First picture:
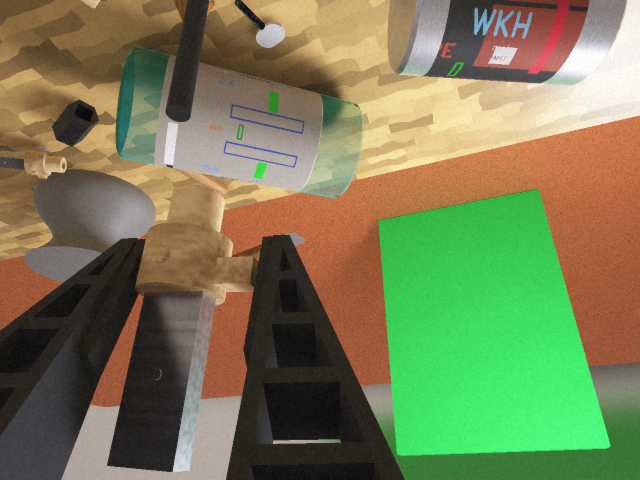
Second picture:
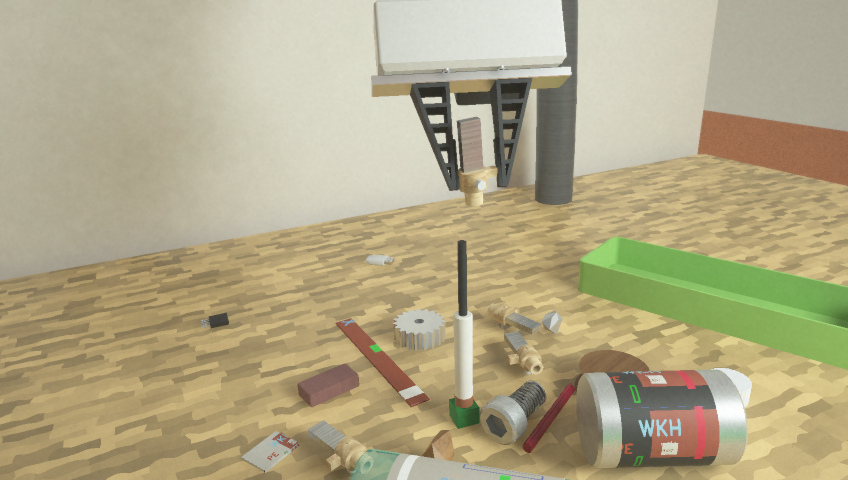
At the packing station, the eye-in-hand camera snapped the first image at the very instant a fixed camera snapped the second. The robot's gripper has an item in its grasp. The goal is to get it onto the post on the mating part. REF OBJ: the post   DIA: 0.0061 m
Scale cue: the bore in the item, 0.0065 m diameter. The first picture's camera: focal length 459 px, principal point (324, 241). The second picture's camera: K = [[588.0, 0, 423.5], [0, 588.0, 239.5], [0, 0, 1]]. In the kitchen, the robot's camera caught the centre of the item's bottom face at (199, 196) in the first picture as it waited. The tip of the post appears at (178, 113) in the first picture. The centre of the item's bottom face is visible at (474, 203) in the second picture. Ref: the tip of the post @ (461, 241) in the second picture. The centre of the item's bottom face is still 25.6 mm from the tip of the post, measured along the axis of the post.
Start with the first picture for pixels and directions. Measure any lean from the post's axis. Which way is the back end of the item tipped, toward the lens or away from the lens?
Away from the lens
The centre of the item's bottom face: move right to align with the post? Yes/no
No
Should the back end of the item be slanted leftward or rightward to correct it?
It should be slanted rightward.
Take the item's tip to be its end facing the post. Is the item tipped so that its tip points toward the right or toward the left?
Its tip points toward the right.
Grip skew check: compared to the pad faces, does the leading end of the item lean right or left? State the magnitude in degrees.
Right, 4°
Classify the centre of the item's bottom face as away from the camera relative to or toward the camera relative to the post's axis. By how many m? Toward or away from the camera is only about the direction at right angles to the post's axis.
Toward, 0.0036 m
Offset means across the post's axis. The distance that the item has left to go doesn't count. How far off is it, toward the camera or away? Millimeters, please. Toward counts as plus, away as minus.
+3.6 mm
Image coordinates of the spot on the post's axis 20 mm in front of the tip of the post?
(166, 178)
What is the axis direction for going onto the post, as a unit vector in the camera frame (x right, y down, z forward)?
[-0.01, -0.88, 0.47]
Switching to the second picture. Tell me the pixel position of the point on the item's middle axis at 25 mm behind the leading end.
(471, 166)
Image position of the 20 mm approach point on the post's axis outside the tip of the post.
(461, 212)
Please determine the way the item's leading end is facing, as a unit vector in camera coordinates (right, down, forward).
[0.10, 0.89, 0.45]
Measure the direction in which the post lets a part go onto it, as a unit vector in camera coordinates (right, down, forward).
[0.04, 0.93, 0.36]
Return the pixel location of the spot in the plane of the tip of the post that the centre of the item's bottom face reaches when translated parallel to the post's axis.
(474, 240)
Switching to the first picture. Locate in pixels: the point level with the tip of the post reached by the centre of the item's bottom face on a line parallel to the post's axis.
(210, 111)
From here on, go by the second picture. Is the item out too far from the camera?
Yes
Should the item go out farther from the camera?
No
